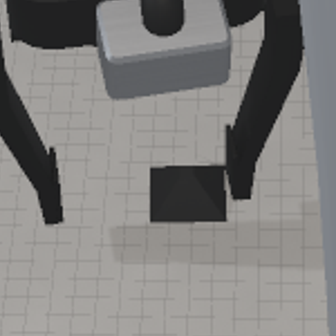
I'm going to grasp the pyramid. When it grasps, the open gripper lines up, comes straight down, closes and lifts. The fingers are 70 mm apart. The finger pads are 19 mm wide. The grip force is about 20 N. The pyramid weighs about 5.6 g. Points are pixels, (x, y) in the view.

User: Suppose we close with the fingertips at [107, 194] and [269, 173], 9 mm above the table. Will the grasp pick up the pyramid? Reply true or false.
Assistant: false
